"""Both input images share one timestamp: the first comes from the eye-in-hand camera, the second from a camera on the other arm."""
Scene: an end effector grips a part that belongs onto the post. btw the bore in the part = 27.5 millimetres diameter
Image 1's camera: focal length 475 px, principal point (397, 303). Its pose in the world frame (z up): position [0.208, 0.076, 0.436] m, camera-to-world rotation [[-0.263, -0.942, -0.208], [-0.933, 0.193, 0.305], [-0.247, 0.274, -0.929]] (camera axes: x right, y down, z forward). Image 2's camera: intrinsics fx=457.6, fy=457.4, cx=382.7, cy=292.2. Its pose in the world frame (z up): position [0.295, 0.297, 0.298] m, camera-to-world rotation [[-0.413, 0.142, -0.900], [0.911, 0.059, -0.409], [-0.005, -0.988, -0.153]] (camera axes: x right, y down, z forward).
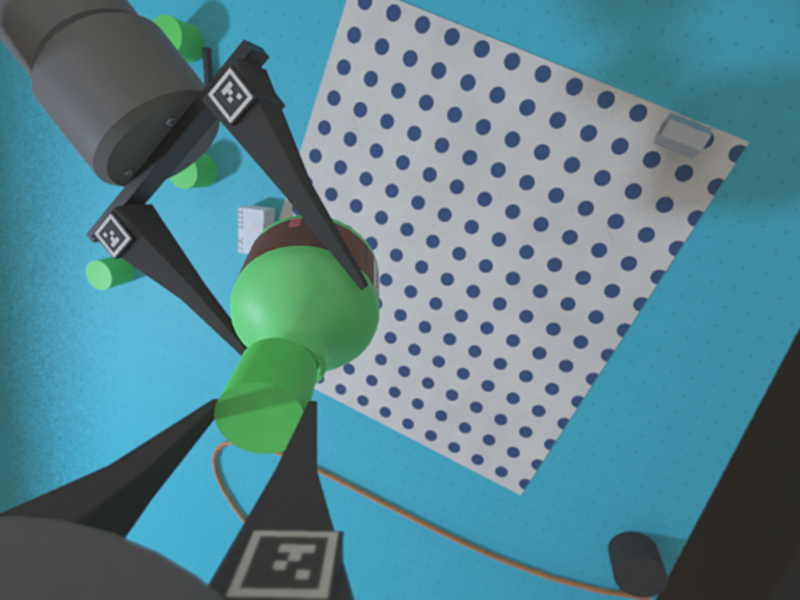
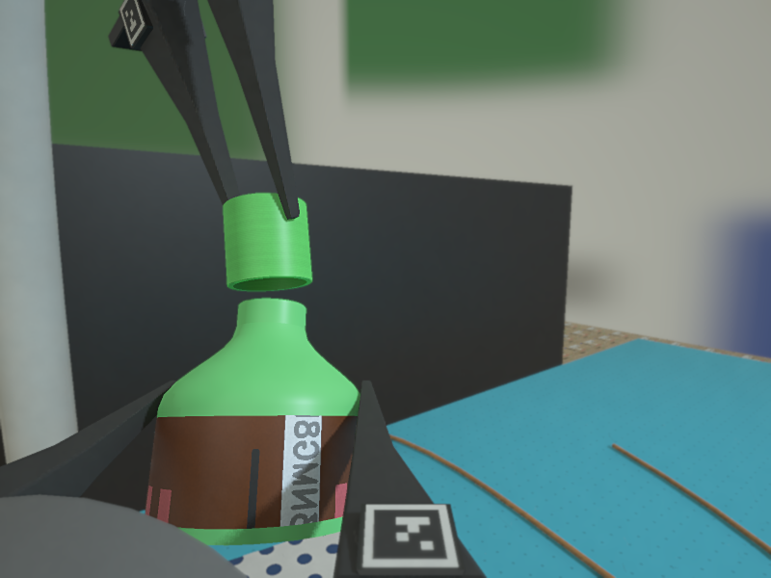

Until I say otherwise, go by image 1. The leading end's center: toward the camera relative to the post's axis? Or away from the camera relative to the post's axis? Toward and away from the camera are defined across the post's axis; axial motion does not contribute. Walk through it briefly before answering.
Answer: Image 1: leading end at (278, 370), post at (295, 368)
Image 2: leading end at (270, 284), post at (272, 306)
Let g be the gap along the axis, d the offset away from image 1's camera, and s the offset to the right in image 1
s ≈ -6.4 mm
In image 1 it looks 2.2 mm out along the axis: 0.69 g + 0.73 d + 0.02 s = 2.2
In image 2 it looks 8.4 mm out along the axis: 0.97 g - 0.07 d - 0.23 s = 8.4
Solving: g = 6.9 mm, d = -3.3 mm
Answer: Toward

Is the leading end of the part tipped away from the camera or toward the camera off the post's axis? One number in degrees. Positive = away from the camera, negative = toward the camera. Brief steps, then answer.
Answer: If it were straight, the part would be seen about 44° from end-on
It's seen about 36° from end-on
Its rear end leans 44 - 36 = 8° toward the camera, so its leading end points away from the camera
Answer: 8

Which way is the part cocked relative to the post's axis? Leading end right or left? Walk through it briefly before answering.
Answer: Leading end at (278, 370)
30 mm back along its center line: (260, 418)
If it were straight, that would be at (265, 428)
The difference has a component of 6.6 px left
At about 2.89 px/mm, that's 6.6 / 2.89 = 2.3 mm
Its rear end leans asin(2.3 / 30) = 4° that way, so its leading end points right
Answer: Right
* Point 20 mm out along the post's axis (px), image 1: (288, 402)
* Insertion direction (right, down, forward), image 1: [-0.04, -0.57, 0.82]
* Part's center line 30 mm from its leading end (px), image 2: (265, 209)
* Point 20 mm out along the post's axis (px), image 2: (275, 258)
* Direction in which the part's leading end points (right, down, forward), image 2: [0.10, 0.99, -0.13]
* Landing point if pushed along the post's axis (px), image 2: (269, 301)
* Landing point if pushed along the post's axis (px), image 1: (281, 359)

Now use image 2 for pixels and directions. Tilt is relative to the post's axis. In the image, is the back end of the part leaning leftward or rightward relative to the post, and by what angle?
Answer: Leftward, 7°

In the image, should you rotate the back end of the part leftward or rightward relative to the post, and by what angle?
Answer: Rightward, 7°
